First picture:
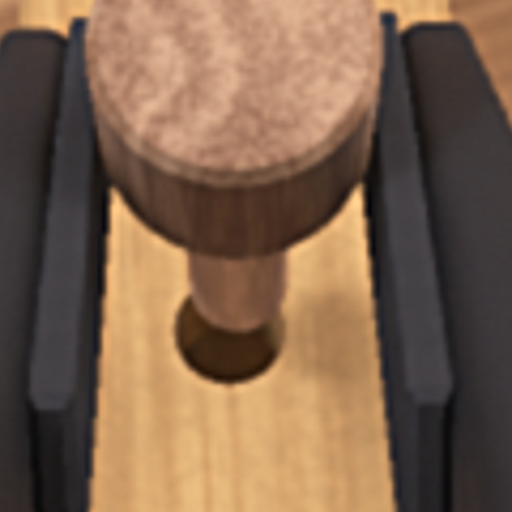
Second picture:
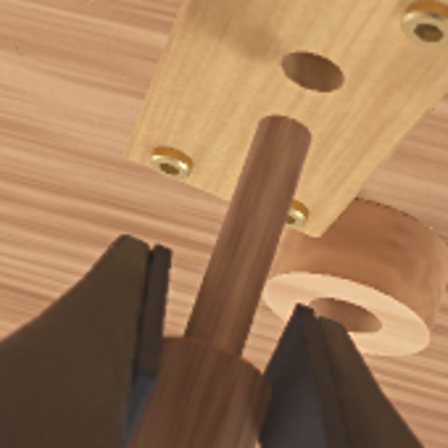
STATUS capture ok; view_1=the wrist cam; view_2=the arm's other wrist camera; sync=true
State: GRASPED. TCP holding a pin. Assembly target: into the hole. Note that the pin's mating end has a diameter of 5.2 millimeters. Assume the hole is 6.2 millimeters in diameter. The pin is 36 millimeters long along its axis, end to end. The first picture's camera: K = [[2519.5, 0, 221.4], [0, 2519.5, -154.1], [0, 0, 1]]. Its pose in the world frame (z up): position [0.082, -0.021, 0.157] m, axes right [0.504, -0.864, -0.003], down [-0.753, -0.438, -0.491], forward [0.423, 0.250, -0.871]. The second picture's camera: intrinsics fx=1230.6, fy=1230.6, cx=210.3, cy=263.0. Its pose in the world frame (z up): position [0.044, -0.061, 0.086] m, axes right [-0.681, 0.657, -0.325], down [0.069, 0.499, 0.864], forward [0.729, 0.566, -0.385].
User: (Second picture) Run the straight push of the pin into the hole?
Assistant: No. Swing the pin's back end 4 deg away from the camera, pivoting on its tip. Then guide it straight in.
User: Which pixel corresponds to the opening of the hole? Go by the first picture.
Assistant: (229,330)
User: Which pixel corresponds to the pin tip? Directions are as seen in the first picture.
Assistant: (238,282)
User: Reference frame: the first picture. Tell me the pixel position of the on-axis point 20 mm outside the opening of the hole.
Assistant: (229,196)
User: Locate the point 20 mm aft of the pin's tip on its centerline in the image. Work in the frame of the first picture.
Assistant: (236,163)
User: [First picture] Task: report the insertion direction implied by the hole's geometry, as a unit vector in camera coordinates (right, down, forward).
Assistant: [0.00, 0.49, 0.87]
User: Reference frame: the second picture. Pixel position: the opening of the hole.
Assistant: (312,72)
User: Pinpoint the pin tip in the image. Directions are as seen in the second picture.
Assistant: (284,132)
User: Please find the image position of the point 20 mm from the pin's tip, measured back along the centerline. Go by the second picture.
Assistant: (220,320)
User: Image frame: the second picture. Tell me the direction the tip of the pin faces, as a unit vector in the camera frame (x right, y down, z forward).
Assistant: [0.30, -0.84, 0.45]
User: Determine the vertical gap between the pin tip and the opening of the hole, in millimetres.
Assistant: 7.0
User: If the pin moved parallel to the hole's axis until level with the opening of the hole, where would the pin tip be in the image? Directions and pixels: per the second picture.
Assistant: (307,71)
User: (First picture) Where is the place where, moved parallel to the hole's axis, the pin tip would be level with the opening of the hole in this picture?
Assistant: (237,324)
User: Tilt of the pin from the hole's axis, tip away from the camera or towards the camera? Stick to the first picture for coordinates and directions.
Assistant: Away
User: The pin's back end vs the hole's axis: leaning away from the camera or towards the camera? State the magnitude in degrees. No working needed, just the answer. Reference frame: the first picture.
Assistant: 4 deg towards
